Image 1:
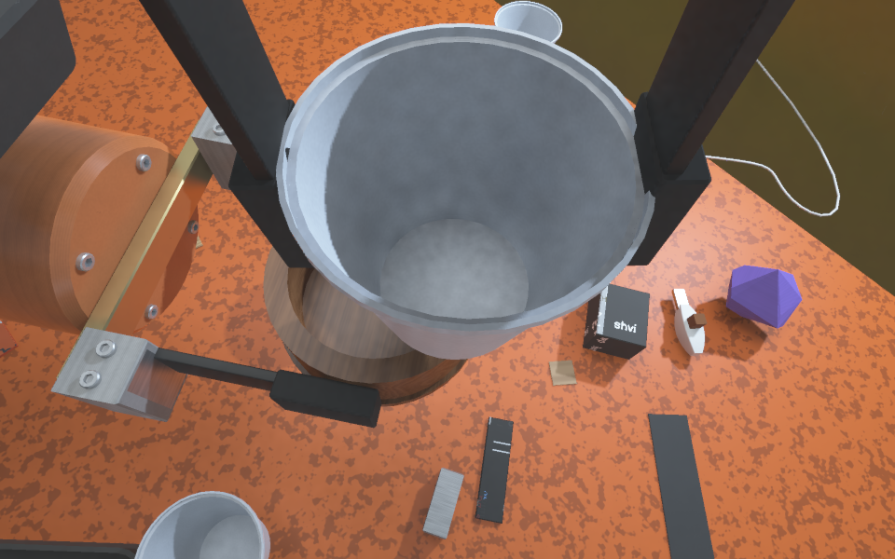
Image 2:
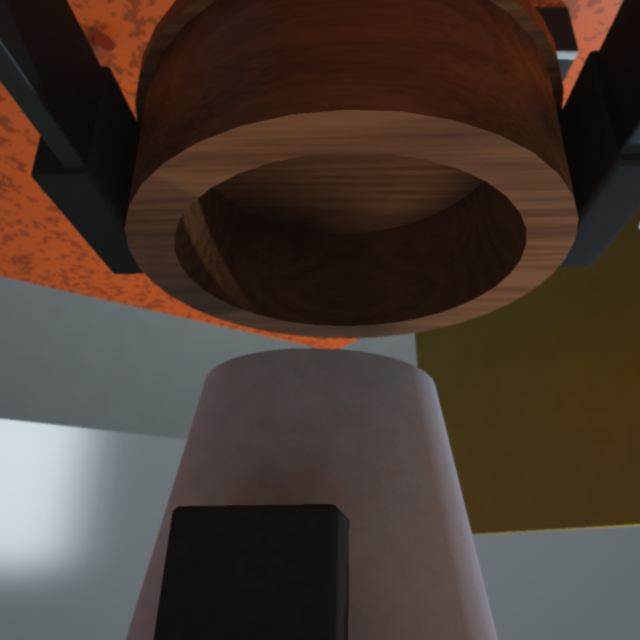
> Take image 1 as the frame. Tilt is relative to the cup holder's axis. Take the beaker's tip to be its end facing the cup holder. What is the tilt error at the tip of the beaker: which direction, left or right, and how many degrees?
Right, 2.1°
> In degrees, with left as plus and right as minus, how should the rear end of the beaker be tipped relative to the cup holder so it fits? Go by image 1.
-2.1°
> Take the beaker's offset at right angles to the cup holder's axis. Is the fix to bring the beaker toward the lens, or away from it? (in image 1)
Away from the lens, 9.9 mm.
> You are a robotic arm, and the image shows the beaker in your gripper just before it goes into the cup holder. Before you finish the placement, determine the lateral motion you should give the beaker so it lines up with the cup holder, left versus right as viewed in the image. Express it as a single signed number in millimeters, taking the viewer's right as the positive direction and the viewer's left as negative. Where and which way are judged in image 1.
-20.9 mm
